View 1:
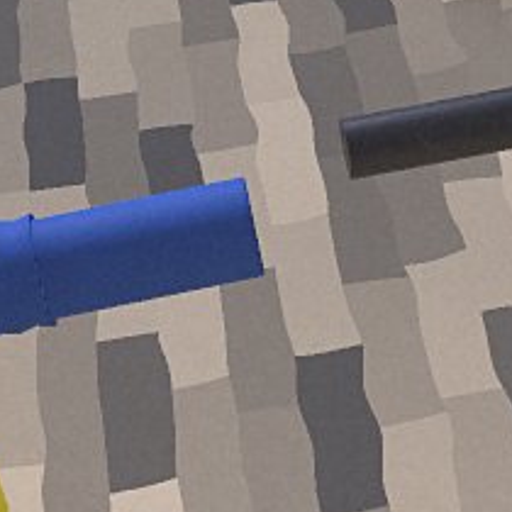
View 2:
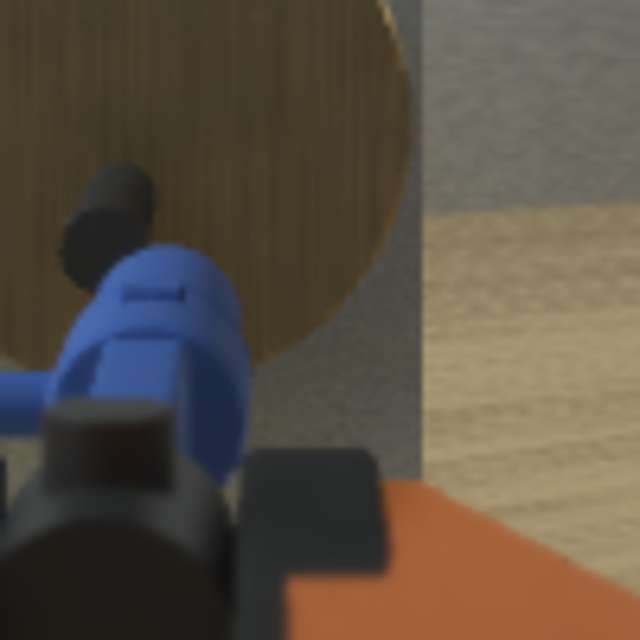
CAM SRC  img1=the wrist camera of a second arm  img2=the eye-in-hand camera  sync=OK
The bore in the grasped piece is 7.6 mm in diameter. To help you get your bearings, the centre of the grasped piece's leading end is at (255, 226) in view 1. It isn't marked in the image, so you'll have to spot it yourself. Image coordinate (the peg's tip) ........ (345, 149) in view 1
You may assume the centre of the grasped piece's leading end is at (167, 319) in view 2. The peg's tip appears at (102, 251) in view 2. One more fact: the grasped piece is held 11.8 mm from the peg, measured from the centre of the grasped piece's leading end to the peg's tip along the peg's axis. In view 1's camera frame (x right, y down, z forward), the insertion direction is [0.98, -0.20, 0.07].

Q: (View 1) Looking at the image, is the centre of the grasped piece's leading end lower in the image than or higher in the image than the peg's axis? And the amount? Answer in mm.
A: Lower, 6.5 mm
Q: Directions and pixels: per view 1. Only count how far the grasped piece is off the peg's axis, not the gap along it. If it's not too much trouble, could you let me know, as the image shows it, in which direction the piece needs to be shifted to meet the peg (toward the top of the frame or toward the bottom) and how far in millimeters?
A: Toward the top of the frame, 6.5 mm
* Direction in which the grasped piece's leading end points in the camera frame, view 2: [0.00, -0.11, 0.99]
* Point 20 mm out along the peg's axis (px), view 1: (172, 182)
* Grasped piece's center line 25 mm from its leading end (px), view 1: (37, 271)
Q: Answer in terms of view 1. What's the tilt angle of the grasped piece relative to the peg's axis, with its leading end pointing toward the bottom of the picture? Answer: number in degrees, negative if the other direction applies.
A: -1
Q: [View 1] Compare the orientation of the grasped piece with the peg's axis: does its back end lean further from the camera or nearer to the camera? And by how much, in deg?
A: Further, 2°
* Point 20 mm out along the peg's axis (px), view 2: (92, 278)
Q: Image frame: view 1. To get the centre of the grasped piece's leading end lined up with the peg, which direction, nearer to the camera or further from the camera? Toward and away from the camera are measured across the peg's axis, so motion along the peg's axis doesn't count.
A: Further
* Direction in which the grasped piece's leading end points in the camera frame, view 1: [0.98, -0.21, 0.04]
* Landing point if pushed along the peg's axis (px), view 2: (169, 301)
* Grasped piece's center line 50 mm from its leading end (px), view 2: (141, 448)
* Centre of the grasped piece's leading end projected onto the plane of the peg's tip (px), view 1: (357, 206)
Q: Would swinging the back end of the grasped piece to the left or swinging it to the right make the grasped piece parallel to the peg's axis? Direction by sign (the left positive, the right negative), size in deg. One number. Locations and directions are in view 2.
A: -1
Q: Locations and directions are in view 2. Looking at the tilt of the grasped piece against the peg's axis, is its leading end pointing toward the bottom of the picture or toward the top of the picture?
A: Up
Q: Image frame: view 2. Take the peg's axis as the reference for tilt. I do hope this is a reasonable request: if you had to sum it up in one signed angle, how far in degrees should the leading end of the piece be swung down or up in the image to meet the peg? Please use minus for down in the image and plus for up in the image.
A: -2°
